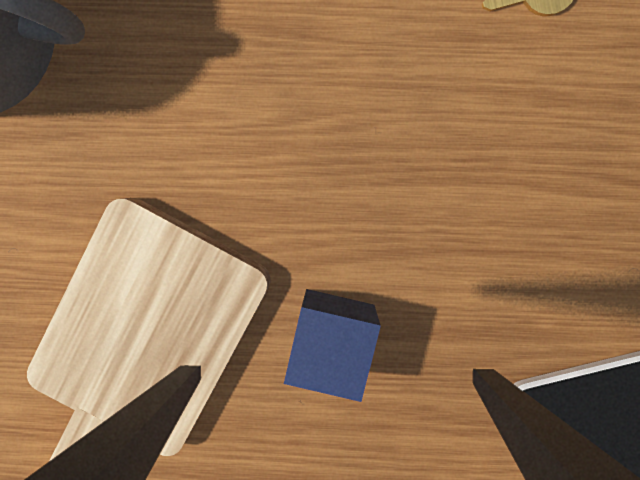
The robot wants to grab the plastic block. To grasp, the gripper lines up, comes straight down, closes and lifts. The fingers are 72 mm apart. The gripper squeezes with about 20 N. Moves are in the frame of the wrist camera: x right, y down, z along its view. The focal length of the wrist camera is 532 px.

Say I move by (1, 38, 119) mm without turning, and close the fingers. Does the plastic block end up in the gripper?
No.

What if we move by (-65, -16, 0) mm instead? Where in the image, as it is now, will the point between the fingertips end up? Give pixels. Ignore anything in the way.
(90, 314)

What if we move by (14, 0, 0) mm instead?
(390, 373)

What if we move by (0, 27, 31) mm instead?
(332, 431)

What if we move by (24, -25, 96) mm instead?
(382, 264)

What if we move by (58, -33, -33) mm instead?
(626, 252)

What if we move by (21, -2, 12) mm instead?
(408, 355)

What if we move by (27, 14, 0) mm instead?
(435, 425)

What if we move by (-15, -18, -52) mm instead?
(256, 343)
